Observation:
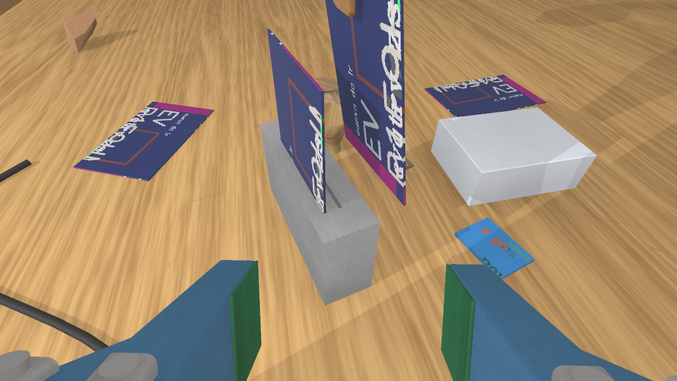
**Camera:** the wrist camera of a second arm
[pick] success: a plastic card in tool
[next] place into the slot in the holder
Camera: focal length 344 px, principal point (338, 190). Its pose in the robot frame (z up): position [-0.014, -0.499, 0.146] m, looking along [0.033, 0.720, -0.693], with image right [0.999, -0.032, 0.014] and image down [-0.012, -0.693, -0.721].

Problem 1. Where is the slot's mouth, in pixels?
(314, 167)

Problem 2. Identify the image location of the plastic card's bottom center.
(371, 167)

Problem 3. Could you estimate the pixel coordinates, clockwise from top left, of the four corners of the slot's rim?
(292, 136), (296, 135), (341, 206), (337, 207)

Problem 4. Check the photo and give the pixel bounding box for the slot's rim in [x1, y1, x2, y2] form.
[292, 135, 341, 207]

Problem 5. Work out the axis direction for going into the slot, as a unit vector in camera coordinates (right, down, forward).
[-0.01, 0.72, 0.69]

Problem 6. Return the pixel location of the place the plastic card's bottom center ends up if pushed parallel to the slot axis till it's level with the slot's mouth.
(370, 176)

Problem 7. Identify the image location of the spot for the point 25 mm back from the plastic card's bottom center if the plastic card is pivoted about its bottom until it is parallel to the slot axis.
(377, 115)

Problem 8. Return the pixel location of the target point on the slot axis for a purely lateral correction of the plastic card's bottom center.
(314, 157)

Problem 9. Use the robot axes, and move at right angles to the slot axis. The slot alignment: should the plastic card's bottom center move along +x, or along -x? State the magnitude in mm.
25 mm -x

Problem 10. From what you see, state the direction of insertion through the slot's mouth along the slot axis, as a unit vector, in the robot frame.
[0.00, 0.00, -1.00]

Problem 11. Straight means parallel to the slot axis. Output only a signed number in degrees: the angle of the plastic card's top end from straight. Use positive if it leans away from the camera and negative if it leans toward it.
2

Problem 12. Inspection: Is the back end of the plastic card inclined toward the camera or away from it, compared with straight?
The back end is inclined 2° away from the camera.

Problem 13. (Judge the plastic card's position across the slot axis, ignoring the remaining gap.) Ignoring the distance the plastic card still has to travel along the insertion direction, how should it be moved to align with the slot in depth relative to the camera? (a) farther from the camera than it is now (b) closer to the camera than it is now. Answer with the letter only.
a

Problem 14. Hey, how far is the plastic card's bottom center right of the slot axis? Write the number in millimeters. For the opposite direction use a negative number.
25

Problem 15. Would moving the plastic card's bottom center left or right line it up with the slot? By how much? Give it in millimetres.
25 mm left

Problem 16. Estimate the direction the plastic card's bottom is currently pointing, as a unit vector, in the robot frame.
[0.15, -0.04, -0.99]

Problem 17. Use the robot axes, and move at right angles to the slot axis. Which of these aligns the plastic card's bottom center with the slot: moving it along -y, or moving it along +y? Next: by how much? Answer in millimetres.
7 mm +y

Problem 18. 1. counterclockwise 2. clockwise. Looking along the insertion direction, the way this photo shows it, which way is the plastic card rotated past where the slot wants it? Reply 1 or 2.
2

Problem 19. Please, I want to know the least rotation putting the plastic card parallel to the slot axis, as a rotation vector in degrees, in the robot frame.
[2, 9, 0]

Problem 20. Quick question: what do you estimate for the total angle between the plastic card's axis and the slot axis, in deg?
9
